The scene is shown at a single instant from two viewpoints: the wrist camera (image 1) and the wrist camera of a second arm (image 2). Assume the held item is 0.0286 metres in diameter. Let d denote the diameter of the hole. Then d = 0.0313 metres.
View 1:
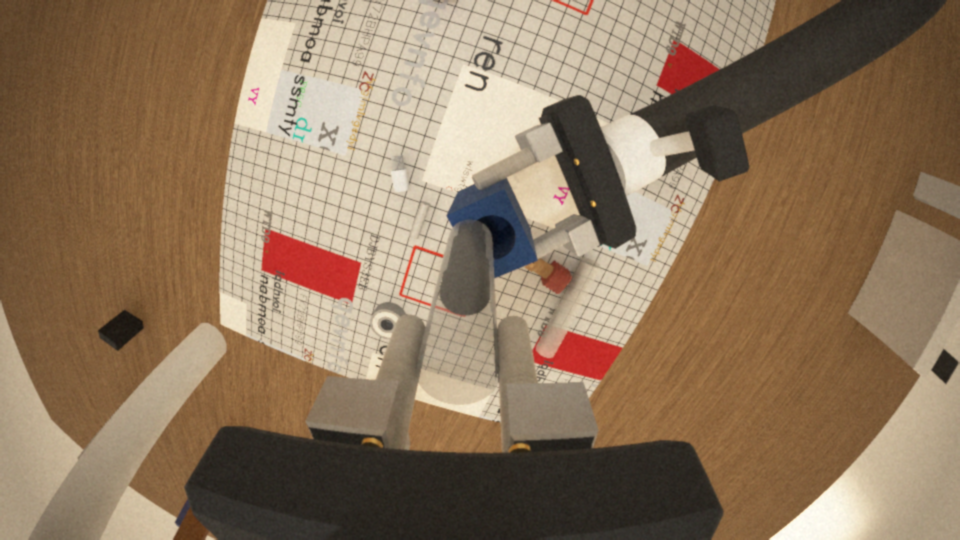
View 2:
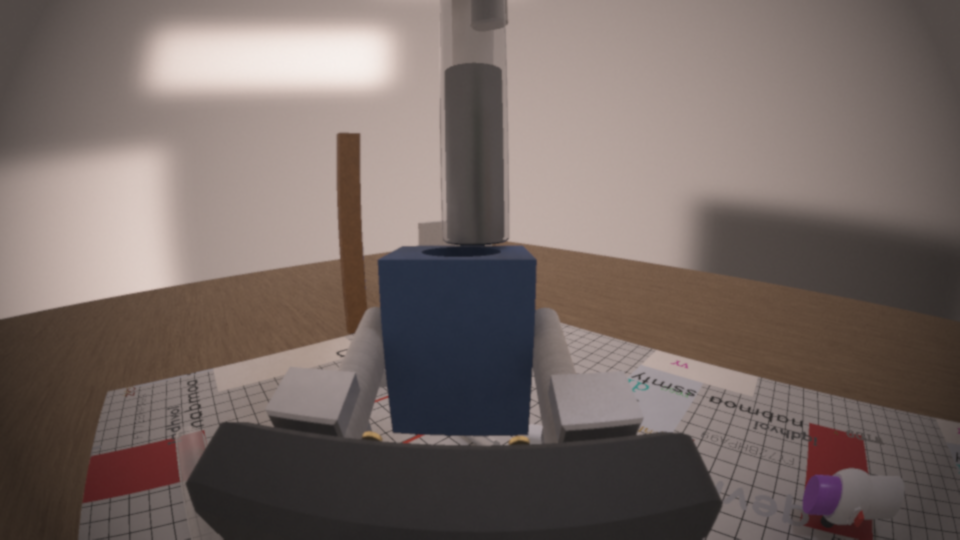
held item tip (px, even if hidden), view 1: [470, 240]
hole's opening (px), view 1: [491, 237]
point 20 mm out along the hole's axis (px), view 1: [491, 249]
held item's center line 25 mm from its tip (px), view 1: [468, 254]
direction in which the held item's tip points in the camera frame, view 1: [0.01, -0.41, 0.91]
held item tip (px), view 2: [475, 241]
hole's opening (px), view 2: [461, 251]
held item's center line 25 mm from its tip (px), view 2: [474, 181]
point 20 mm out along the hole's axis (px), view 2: [460, 200]
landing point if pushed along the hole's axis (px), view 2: [475, 247]
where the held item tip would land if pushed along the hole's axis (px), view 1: [470, 238]

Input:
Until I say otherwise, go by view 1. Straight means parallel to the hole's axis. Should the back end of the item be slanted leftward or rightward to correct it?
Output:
It should be slanted leftward.

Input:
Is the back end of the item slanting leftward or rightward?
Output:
It slants rightward.

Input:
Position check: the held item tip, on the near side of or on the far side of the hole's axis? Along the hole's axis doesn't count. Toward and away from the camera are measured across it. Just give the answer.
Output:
far side

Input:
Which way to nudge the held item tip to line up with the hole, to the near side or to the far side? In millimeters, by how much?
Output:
3 mm to the near side

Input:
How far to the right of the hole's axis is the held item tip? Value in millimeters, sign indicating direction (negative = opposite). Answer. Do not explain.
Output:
-14

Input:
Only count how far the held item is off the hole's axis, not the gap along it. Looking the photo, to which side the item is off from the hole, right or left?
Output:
Left

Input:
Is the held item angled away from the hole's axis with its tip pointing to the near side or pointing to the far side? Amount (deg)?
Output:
1° to the far side

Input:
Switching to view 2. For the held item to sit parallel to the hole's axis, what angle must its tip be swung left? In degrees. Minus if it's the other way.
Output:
1
